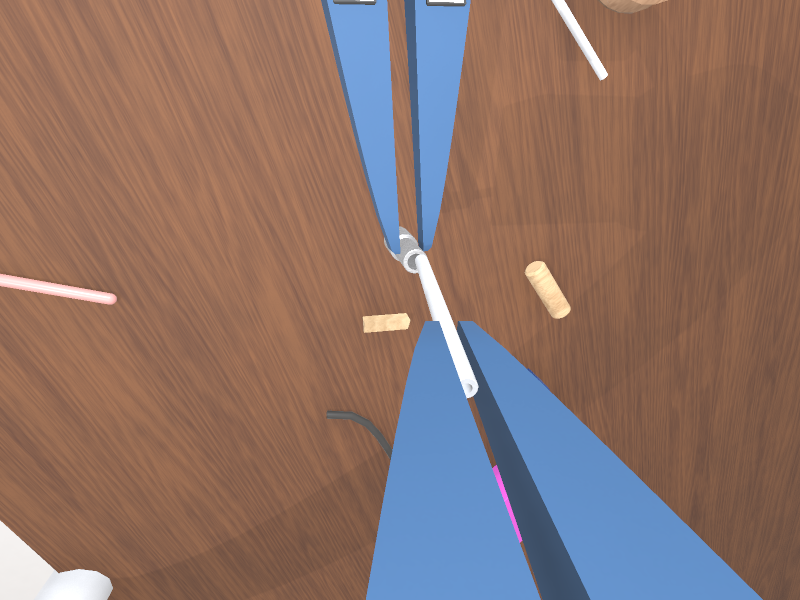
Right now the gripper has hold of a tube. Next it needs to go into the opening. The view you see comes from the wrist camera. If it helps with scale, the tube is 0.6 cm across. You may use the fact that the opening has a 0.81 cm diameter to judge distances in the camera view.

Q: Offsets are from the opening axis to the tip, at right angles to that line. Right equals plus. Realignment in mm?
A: -1 mm

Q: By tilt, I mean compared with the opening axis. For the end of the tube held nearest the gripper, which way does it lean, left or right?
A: left

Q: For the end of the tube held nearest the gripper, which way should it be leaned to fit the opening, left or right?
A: right

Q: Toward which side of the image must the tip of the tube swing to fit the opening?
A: Left

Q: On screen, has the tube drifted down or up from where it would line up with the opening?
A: Up

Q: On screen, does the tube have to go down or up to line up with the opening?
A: Down

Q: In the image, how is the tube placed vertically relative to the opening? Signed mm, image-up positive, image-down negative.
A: +2 mm
